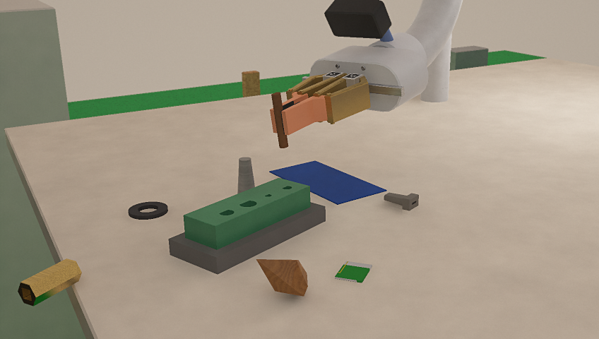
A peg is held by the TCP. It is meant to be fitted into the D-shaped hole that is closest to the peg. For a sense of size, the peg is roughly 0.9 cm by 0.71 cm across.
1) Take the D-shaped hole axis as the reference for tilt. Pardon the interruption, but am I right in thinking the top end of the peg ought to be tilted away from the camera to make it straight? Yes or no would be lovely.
Yes
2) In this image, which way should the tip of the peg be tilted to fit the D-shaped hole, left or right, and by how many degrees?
Left, 6 degrees
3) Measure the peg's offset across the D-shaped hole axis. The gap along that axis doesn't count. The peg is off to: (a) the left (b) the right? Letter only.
a
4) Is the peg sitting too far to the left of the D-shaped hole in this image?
Yes
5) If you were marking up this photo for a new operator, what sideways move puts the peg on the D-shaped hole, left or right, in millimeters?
Right, 1.8 mm
